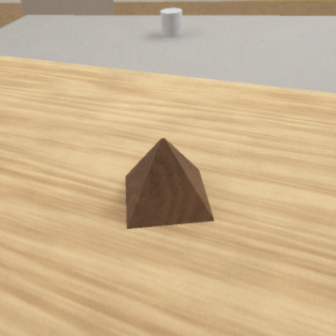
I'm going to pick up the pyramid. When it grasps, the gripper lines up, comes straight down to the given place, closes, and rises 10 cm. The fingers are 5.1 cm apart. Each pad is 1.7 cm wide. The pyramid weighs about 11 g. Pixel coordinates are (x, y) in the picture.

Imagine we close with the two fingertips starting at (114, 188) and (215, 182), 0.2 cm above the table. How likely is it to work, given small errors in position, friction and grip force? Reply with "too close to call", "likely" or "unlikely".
too close to call
